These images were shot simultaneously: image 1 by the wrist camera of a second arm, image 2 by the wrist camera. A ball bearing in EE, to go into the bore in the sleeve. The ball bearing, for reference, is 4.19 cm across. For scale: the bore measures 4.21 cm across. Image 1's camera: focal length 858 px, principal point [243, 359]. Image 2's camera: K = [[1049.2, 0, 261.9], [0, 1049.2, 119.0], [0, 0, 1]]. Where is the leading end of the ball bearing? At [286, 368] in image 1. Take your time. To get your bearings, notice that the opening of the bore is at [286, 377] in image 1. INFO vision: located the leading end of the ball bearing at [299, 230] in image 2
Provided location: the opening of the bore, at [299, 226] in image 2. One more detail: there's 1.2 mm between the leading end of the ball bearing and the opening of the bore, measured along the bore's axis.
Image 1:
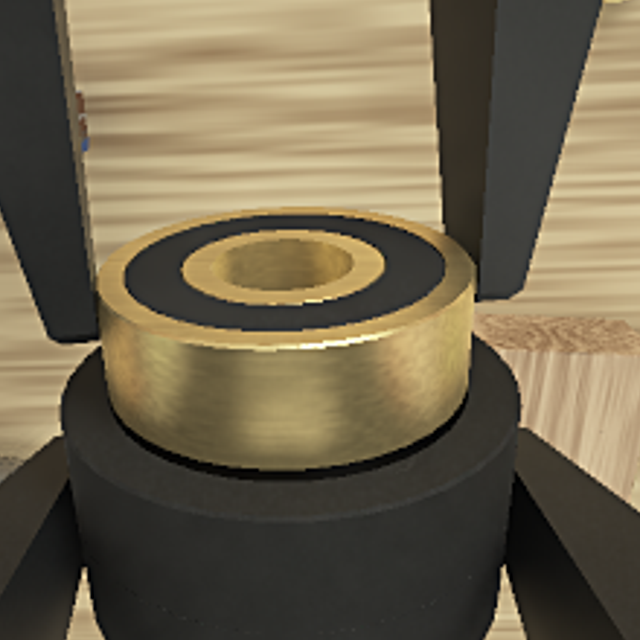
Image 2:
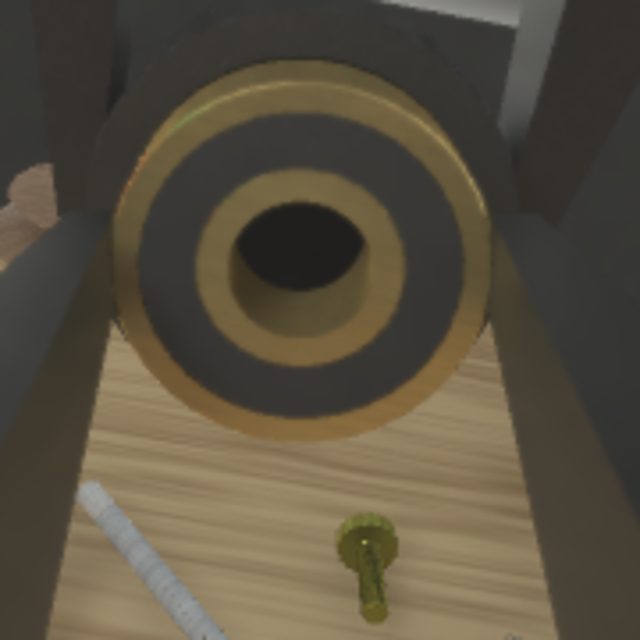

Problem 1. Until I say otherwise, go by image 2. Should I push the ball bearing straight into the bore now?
Yes. It's lined up and straight, so guide it straight in.
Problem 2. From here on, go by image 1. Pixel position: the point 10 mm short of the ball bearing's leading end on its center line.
[283, 290]
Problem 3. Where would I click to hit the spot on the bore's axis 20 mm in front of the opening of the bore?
[282, 216]
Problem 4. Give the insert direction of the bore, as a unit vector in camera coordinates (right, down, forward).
[0.05, 0.89, 0.46]
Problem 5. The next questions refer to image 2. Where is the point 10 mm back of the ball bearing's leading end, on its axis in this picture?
[300, 259]
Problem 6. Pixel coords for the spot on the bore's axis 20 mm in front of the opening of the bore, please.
[299, 288]
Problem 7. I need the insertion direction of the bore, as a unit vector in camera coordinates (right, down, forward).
[0.03, -0.23, 0.97]
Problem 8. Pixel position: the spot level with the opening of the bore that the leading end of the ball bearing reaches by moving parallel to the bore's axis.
[299, 226]
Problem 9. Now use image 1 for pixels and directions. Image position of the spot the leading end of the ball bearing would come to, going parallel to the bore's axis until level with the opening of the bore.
[286, 377]
